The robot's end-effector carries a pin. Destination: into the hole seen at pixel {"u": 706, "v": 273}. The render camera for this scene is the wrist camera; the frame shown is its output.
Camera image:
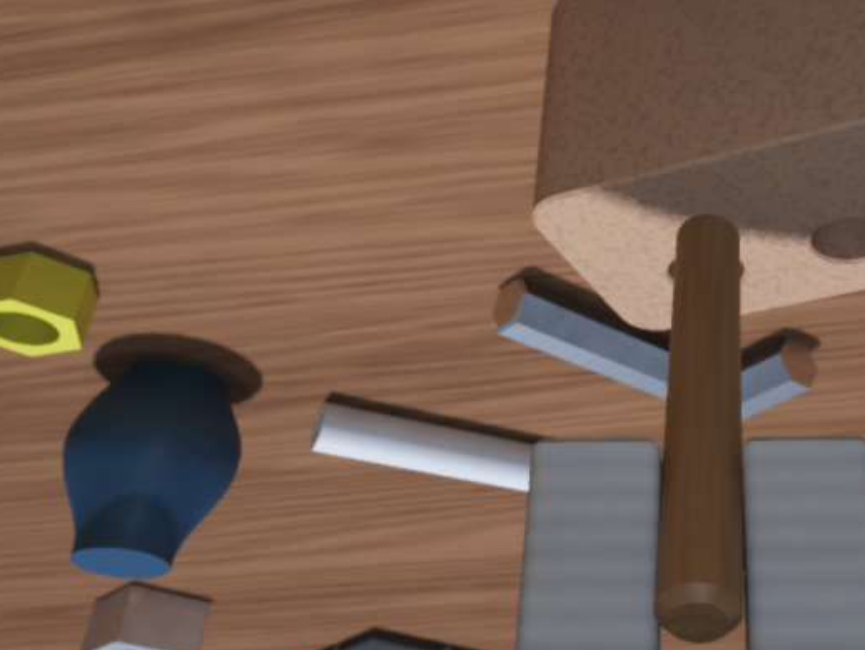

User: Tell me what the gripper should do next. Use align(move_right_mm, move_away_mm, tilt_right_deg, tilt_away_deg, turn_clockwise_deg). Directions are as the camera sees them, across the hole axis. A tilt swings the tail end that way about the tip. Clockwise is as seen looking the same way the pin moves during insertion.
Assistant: align(-0.2, 13.2, 2, 19, 0)
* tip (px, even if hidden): [708, 233]
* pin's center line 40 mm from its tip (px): [699, 589]
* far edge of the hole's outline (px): [706, 292]
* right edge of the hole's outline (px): [744, 272]
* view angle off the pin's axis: 38.7 deg
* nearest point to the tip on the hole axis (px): [706, 300]
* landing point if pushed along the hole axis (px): [707, 206]
